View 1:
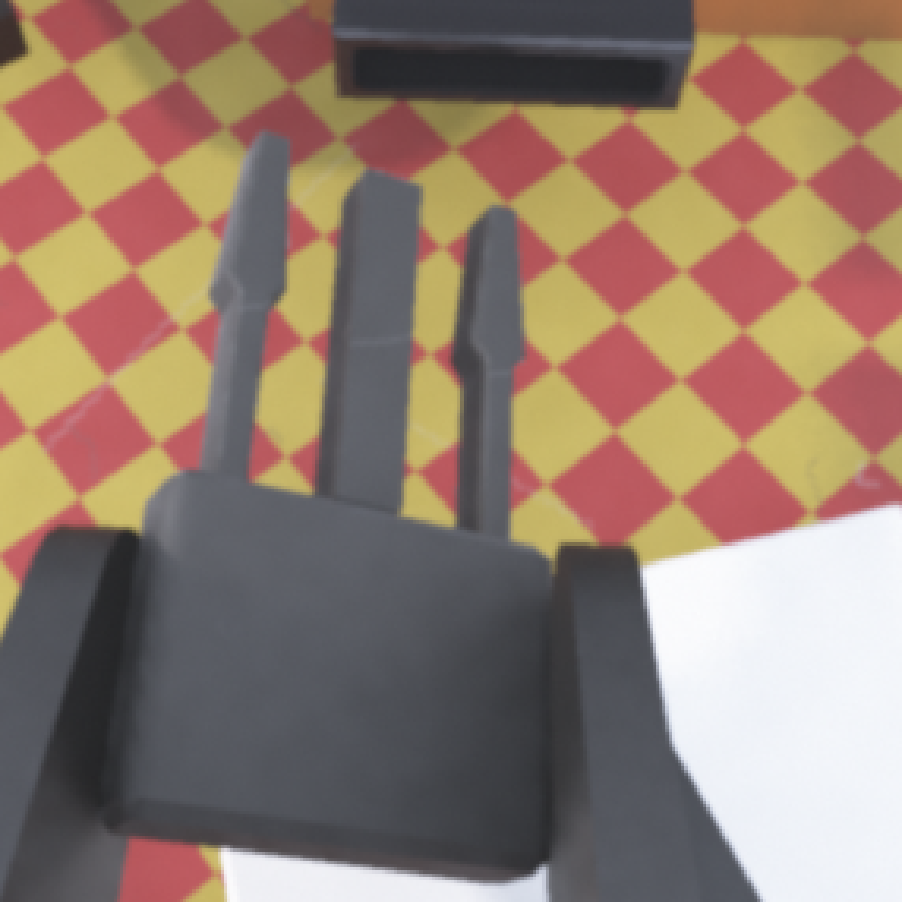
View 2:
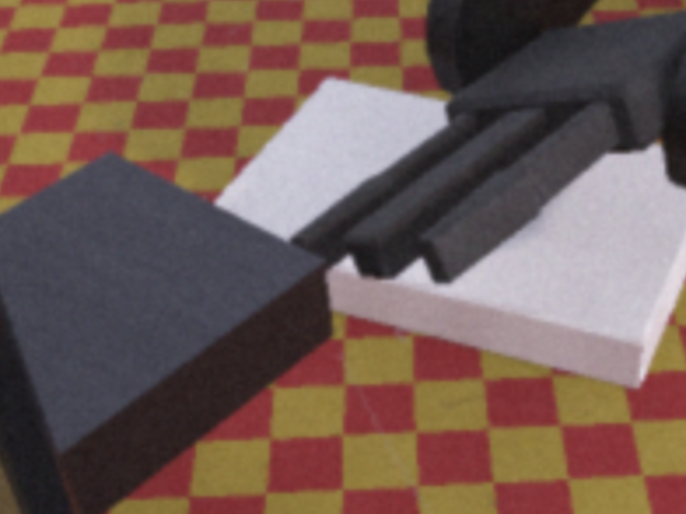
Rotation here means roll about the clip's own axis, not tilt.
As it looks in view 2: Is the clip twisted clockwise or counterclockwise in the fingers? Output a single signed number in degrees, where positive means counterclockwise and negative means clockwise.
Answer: 24.7

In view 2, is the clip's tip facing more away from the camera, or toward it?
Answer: toward

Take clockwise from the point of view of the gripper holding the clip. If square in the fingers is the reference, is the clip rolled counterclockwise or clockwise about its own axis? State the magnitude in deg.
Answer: 24.7° clockwise
